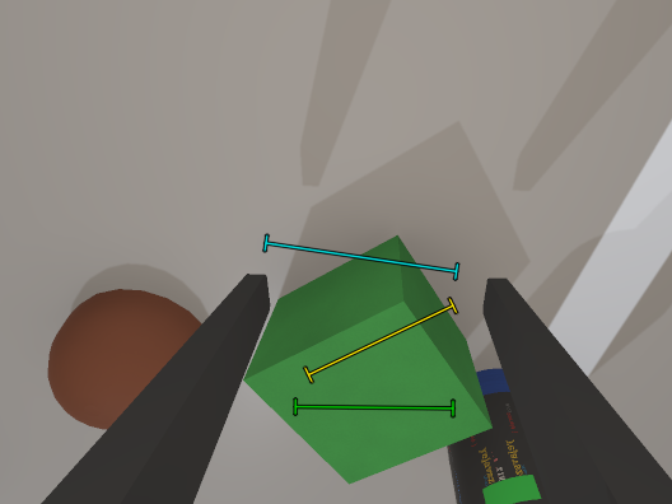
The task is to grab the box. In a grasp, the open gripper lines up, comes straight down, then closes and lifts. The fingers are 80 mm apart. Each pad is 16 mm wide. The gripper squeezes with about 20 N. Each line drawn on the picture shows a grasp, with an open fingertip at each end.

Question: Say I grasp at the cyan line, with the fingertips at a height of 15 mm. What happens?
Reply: It slips out as the fingers close.
